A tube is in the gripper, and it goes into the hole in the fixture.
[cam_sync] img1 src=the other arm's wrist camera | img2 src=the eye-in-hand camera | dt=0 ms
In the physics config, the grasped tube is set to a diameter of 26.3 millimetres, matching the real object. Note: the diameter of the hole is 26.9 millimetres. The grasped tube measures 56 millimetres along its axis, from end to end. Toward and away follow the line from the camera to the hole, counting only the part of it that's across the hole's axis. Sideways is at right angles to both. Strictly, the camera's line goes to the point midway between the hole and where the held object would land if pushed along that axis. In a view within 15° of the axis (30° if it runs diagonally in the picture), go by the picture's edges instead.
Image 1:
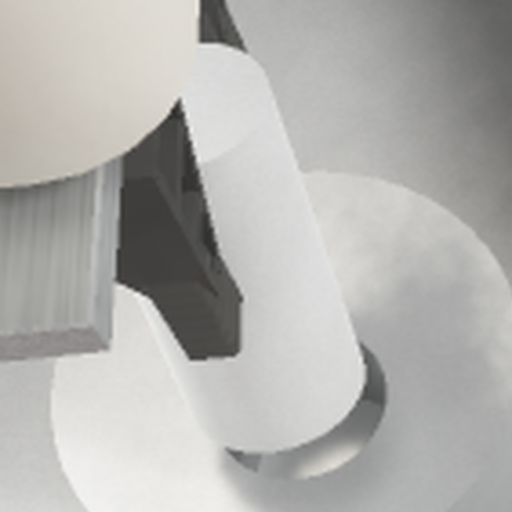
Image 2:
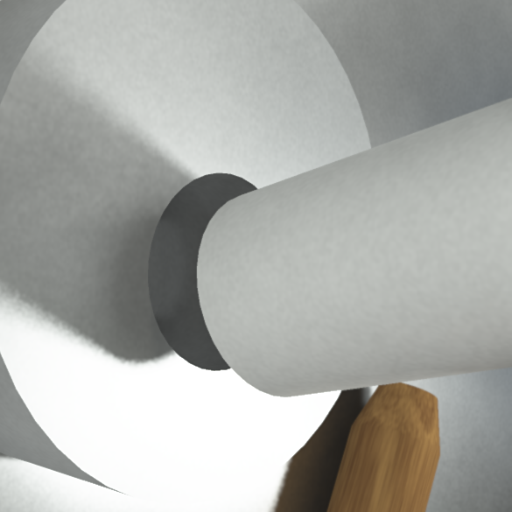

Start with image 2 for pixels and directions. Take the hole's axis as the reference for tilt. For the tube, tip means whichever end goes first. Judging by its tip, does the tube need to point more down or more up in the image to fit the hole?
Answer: up
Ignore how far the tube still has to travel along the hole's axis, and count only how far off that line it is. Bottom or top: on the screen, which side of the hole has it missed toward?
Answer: bottom
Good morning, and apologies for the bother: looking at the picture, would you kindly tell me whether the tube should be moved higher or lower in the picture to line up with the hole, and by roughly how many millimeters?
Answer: Higher, by 2.6 mm
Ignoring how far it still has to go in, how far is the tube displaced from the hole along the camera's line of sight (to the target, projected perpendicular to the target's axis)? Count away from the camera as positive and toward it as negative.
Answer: -0.7 mm
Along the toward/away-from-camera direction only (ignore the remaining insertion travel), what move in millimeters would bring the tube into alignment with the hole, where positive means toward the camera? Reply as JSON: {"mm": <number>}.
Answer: {"mm": -0.7}
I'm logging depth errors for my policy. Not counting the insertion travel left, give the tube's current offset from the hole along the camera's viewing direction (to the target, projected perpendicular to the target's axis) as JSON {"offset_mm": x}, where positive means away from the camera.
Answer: {"offset_mm": -0.7}
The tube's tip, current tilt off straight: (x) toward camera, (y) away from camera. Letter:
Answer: y
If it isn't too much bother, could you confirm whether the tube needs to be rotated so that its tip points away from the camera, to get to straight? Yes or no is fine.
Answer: No
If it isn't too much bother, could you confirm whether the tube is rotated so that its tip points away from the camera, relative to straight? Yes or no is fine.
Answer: Yes
